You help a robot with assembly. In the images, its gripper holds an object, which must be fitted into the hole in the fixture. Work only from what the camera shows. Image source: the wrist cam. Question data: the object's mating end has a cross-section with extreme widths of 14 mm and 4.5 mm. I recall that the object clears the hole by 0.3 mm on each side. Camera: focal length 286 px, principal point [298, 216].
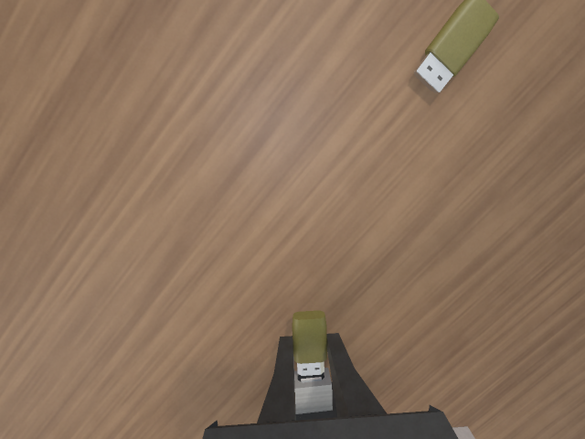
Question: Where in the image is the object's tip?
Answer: [310, 372]
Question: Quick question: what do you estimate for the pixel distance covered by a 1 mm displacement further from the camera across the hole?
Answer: 1.6
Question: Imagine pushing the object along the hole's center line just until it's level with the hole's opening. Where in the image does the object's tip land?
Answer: [311, 382]
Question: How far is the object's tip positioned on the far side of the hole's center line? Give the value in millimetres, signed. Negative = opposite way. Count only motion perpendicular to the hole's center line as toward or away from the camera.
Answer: -2.8
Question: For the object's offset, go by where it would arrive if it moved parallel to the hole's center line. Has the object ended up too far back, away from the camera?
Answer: No
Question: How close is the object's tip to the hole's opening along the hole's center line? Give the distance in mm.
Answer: 6.9 mm
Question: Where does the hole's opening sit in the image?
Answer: [311, 377]
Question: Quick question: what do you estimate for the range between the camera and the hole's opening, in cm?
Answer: 17.8 cm
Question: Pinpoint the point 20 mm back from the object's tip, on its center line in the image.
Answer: [309, 340]
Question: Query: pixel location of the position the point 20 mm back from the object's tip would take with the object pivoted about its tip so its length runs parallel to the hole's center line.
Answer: [309, 341]
